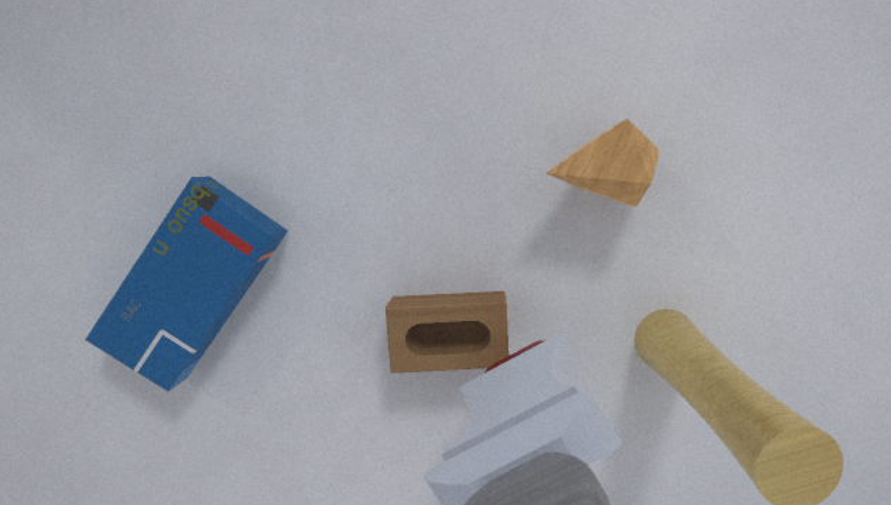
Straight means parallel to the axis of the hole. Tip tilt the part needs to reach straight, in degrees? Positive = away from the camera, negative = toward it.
+2°
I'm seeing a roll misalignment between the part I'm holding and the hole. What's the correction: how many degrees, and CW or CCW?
27° CW
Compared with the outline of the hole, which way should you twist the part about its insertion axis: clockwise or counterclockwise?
Twist it clockwise.
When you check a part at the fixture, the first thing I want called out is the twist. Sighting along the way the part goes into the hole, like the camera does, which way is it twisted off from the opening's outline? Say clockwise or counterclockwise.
counterclockwise
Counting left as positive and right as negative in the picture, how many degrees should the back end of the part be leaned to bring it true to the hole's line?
-3°
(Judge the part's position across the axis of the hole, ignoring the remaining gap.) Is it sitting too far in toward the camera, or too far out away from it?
Too far out away from it
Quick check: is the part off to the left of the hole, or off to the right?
It's off to the right.
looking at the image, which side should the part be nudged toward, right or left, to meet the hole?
left
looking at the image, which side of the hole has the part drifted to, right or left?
right
